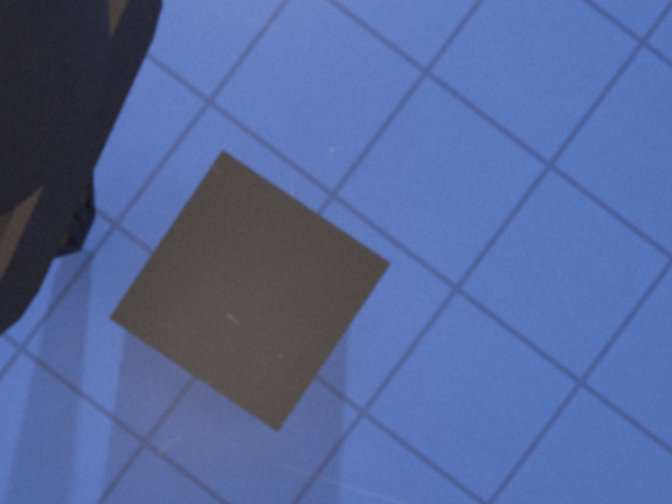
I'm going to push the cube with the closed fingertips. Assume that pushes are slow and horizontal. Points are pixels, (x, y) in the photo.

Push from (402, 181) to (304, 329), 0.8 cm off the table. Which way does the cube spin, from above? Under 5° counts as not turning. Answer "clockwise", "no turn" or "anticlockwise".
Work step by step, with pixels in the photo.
In the photo, it goes mostly down.
The center of mass is at (243, 298). Projected to the push's height, it's at (239, 302).
The push's line passes right of the center of mass.
Pushing down, right of the center of mass, turns it clockwise.
Answer: clockwise
